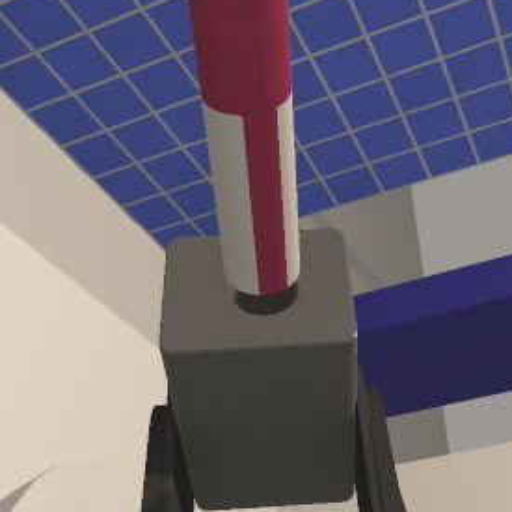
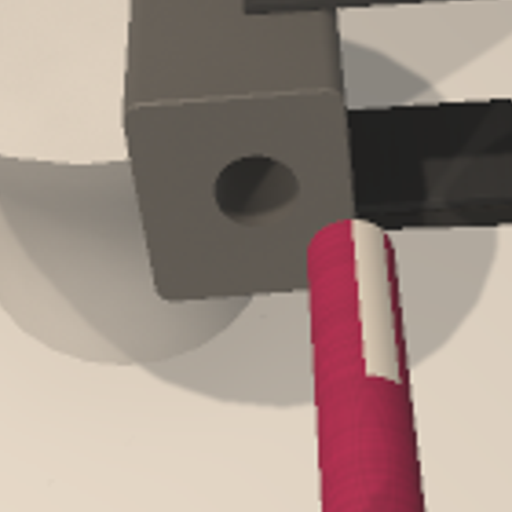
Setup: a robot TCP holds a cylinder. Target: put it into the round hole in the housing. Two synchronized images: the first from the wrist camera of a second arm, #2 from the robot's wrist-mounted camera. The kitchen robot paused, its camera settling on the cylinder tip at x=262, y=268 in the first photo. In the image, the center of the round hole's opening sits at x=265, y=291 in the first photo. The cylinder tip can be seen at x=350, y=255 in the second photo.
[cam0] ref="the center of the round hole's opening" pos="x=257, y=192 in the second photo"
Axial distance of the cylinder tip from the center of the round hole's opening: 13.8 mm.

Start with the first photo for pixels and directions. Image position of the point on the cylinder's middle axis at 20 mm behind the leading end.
x=250, y=133

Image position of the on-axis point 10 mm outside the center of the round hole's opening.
x=260, y=239

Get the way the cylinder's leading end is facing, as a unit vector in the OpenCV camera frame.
[0.02, 0.67, 0.74]

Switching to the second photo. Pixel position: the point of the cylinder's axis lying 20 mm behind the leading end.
x=361, y=376

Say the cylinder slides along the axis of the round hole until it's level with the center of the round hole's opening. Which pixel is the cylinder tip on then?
x=344, y=182

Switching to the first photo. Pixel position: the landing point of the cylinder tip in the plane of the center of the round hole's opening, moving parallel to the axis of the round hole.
x=269, y=341

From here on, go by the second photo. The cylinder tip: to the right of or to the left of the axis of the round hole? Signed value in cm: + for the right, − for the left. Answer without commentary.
+1.00

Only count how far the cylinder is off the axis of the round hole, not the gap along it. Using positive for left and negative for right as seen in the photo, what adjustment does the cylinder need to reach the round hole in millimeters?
+10.0 mm

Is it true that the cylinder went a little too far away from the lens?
No

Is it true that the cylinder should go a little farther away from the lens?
Yes
